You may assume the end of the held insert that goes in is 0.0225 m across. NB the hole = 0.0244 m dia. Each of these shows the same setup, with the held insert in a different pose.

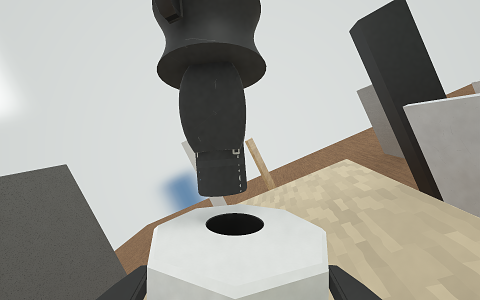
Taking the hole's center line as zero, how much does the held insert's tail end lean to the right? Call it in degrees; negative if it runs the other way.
-5
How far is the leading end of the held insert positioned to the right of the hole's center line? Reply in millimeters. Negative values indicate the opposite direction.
-5.3
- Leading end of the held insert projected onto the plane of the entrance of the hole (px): (223, 218)
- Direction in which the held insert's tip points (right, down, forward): [0.08, 1.00, -0.03]

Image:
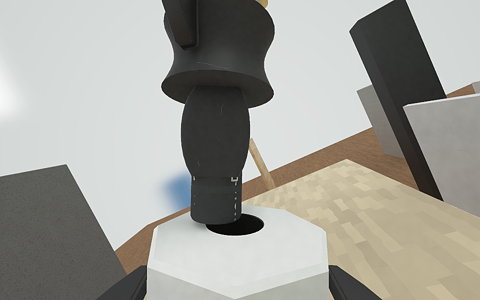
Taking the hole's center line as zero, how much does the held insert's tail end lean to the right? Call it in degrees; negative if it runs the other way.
1
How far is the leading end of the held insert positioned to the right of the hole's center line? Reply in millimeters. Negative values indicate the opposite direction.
-8.3
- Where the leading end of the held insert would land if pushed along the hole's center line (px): (216, 220)
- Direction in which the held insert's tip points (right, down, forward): [-0.02, 1.00, -0.04]

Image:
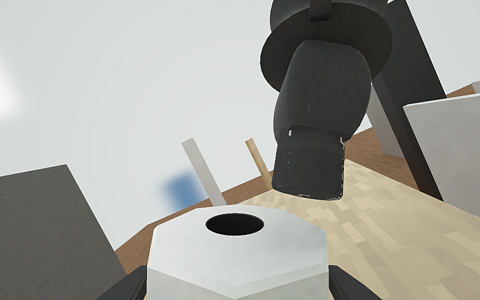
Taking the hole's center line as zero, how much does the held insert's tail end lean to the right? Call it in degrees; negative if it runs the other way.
9
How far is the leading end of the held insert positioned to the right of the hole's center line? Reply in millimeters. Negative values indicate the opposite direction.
25.9
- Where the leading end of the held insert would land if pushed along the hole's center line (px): (304, 243)
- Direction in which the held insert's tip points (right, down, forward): [-0.21, 0.93, -0.30]

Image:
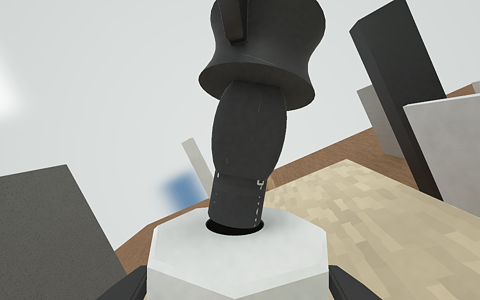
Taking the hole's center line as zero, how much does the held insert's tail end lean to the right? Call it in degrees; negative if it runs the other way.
9
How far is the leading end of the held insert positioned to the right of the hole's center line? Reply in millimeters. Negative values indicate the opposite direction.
-0.5
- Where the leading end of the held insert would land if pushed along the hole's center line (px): (233, 224)
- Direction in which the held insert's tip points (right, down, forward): [-0.17, 0.98, -0.05]

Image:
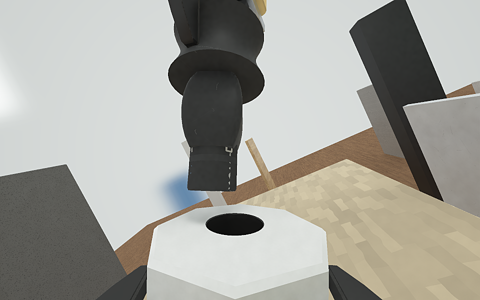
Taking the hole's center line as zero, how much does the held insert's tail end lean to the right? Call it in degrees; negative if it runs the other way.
2
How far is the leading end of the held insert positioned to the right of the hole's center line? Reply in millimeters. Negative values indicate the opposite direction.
-10.3
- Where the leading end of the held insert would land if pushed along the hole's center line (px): (211, 218)
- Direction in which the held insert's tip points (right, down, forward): [-0.02, 0.97, -0.23]

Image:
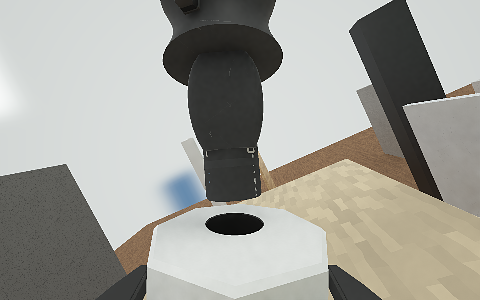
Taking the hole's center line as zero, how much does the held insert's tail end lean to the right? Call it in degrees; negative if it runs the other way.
-5
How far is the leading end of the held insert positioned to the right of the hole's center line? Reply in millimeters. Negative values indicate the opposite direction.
-0.3
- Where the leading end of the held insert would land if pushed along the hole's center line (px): (234, 227)
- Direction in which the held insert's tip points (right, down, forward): [0.08, 0.99, -0.08]

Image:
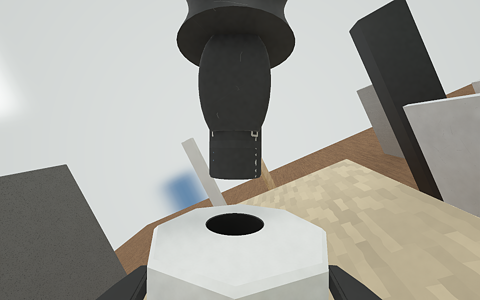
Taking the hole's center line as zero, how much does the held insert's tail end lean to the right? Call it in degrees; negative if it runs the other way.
0
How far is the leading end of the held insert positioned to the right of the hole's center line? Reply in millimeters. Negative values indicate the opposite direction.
0.0
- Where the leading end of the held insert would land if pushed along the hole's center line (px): (234, 222)
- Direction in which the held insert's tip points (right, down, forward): [-0.01, 1.00, 0.00]

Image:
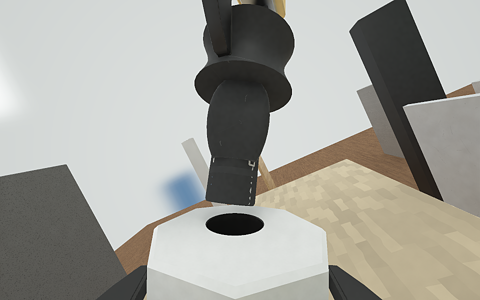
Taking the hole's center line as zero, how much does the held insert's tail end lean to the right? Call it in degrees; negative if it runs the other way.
6
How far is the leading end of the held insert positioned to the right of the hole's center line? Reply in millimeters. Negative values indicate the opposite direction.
-2.3
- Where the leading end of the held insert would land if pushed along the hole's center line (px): (229, 220)
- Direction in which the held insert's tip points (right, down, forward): [-0.11, 0.97, -0.22]
